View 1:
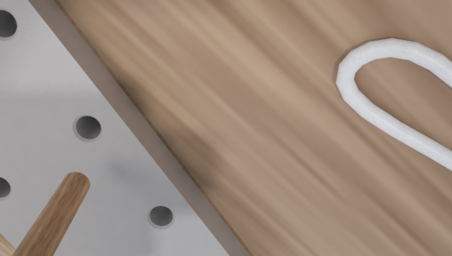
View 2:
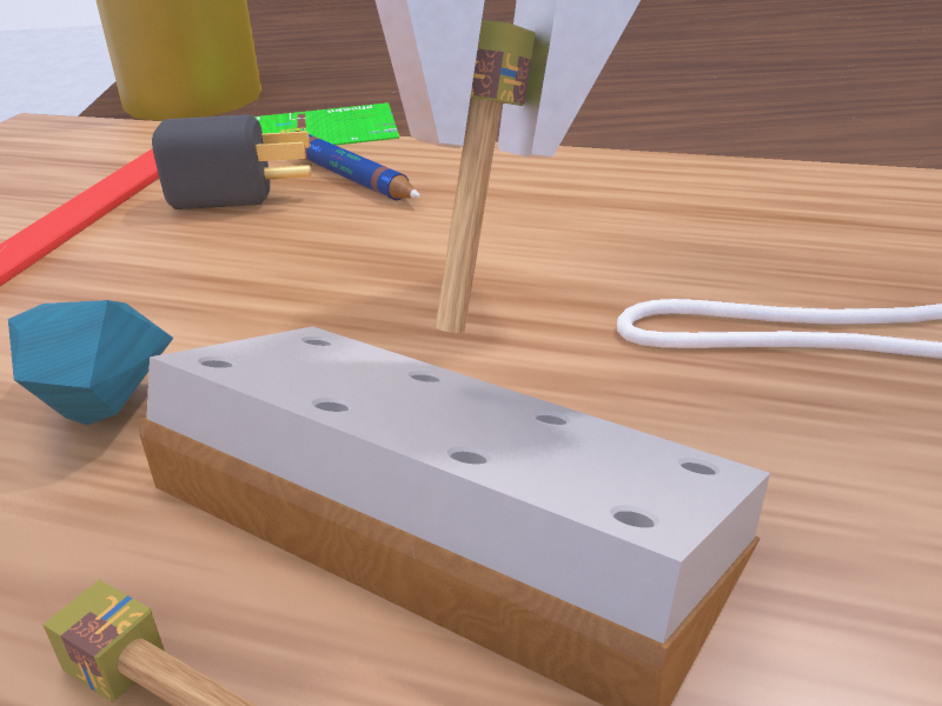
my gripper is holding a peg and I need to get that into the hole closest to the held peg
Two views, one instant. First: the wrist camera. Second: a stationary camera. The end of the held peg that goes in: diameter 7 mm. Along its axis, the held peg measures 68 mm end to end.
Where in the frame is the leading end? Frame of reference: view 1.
(76,183)
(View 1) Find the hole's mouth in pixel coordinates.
(87,128)
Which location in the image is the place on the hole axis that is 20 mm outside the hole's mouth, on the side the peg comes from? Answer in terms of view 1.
(64,158)
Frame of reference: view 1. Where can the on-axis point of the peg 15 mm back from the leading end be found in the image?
(58,214)
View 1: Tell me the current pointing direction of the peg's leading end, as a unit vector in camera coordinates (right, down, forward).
[-0.01, -0.36, 0.93]
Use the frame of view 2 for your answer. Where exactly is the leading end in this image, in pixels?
(450,328)
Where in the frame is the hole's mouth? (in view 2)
(425,376)
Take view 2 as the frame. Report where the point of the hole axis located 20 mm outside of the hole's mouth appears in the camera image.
(436,297)
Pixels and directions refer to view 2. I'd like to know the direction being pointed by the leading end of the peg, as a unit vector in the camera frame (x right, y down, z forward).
[-0.16, 0.96, 0.25]
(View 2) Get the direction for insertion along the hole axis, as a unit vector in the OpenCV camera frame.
[-0.14, 0.96, 0.26]
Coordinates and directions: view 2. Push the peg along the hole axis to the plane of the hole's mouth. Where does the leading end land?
(441,389)
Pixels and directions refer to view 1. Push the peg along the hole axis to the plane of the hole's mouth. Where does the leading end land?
(92,159)
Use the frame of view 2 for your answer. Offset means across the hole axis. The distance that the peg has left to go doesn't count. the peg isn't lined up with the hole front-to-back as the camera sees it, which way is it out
forward, toward the camera
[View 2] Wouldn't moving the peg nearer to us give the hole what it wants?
No
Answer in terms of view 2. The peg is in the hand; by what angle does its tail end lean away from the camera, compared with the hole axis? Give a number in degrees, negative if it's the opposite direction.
1
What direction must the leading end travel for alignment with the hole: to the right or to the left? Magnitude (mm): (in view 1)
0.3 mm left
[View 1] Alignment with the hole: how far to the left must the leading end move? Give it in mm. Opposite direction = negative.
0.3
